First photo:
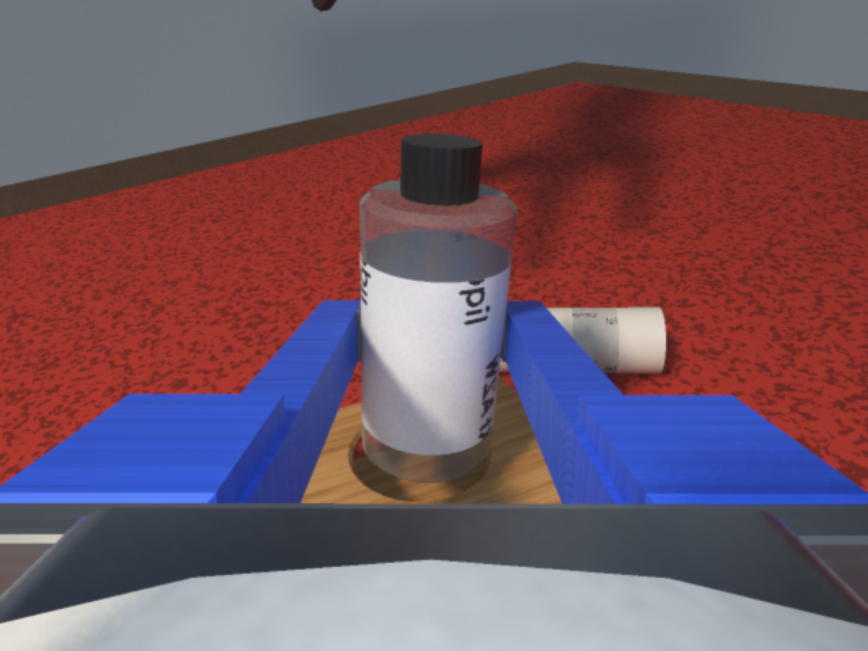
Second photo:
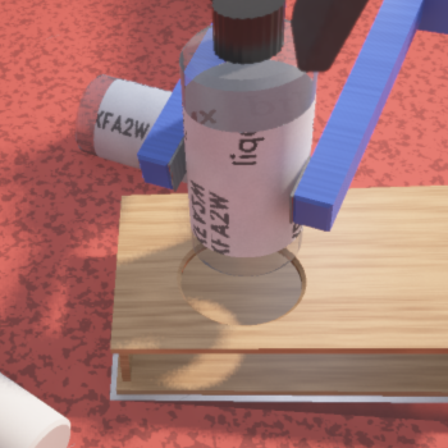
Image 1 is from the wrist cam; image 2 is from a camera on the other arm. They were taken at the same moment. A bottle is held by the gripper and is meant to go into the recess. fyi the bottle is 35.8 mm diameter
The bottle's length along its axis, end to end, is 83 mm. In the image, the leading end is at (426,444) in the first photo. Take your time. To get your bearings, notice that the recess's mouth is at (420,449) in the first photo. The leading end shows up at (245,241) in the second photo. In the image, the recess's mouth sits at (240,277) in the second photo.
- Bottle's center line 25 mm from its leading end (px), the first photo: (430,367)
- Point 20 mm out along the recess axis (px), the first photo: (419,394)
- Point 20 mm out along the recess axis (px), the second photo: (244,233)
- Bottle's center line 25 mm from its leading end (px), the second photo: (246,183)
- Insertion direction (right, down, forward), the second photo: [0.11, 0.67, 0.74]
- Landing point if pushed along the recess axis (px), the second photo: (244,260)
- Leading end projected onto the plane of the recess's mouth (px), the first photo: (426,468)
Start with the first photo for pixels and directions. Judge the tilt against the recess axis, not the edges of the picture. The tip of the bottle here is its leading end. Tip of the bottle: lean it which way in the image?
Right
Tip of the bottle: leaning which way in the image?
Left
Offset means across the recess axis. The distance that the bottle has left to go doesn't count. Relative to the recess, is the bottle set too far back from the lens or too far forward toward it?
Too far forward toward the lens, 8 mm.
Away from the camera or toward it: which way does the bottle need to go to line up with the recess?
away
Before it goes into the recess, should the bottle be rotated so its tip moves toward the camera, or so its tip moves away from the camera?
It should be rotated so its tip moves away from the camera.
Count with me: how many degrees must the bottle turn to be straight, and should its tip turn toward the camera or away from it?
2 degrees, away from the camera.
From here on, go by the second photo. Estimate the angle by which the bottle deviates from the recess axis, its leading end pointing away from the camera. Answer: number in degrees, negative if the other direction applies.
1
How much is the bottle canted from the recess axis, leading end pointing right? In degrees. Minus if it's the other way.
3
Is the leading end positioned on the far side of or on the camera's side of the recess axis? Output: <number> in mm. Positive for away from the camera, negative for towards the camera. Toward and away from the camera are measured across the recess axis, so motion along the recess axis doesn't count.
8
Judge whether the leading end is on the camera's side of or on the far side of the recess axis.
Far side
